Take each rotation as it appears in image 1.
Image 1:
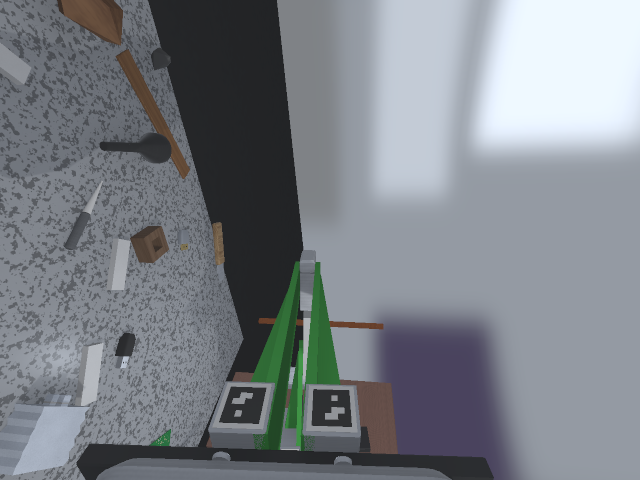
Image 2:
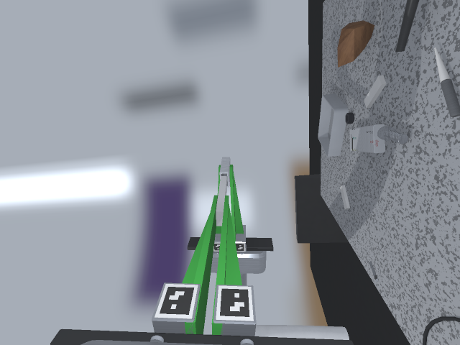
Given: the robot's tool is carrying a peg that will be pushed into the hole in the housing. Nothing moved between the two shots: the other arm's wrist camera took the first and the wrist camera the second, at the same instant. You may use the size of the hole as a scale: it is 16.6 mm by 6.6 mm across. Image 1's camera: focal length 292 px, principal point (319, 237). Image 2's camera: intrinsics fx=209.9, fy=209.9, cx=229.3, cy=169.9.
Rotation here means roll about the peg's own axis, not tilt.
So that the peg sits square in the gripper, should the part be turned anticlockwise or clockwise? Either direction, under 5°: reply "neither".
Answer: neither
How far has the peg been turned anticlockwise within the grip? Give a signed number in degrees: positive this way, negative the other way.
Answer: 0
